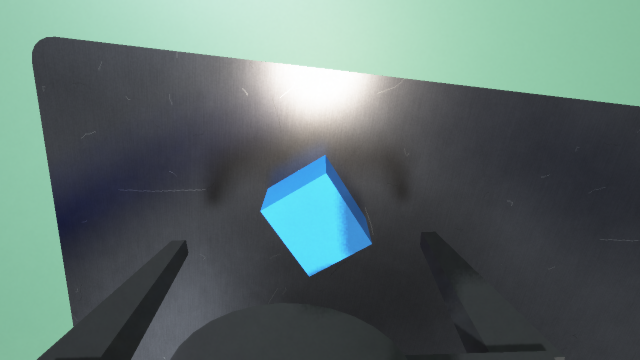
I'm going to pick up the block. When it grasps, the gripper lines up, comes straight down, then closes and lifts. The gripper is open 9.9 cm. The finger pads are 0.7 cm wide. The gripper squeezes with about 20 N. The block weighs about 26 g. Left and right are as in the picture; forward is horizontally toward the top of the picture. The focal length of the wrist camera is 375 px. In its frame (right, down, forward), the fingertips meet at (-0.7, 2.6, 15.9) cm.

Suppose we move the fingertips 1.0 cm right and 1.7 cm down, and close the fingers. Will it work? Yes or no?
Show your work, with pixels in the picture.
Open fingertips: (221, 227) and (434, 220)
Their height above the table: 0.7 cm
Way in: clear.
The fingers overlap it by 1.7 cm from their tips.
Width at the pads: 3.8 cm
Once gripped, the pads press on it about 10° from head-on.
Weight: about 26 g
Center of mass: (317, 214), 0.8 cm horizontally from the middle of where it's gripped
The pads can hold that.
Answer: Yes
